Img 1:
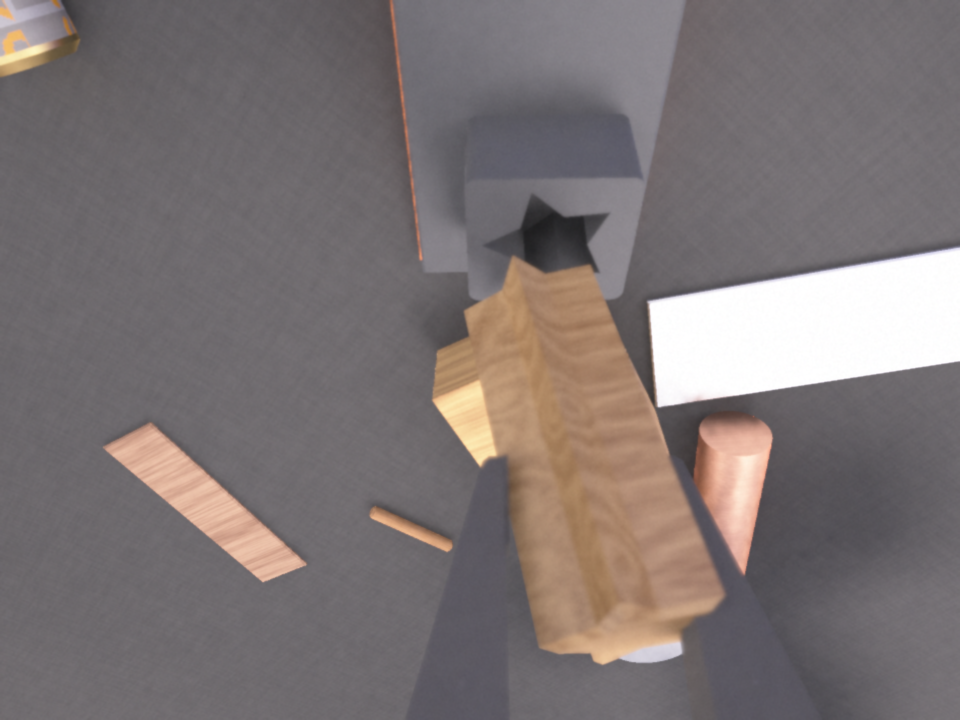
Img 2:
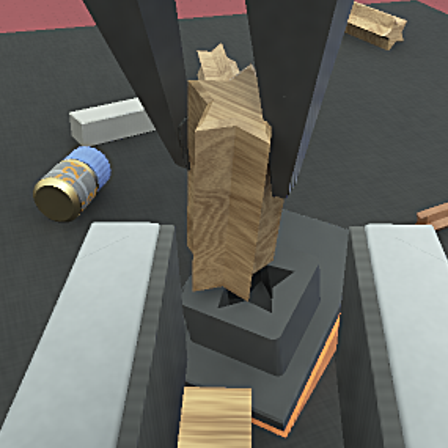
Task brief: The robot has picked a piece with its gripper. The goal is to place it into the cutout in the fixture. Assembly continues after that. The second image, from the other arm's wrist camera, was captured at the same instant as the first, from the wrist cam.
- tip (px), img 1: [530, 297]
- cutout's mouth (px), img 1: [549, 244]
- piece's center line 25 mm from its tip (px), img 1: [561, 397]
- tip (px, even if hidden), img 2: [227, 266]
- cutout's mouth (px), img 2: [250, 279]
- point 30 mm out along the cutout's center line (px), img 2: [240, 214]
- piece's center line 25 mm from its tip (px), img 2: [231, 214]
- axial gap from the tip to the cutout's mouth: 10 mm
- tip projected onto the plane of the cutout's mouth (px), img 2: [231, 287]
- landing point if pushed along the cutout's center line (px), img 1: [528, 262]

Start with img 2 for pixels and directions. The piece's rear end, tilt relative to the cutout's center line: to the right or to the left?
right

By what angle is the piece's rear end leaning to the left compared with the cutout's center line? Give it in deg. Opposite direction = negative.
-9

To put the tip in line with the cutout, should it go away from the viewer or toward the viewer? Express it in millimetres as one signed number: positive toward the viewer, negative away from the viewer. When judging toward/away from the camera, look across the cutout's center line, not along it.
-1

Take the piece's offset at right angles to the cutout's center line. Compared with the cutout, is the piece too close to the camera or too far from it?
Too close

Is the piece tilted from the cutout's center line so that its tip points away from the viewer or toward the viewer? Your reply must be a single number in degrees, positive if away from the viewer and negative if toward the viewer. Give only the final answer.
6

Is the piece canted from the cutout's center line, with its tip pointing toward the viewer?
no
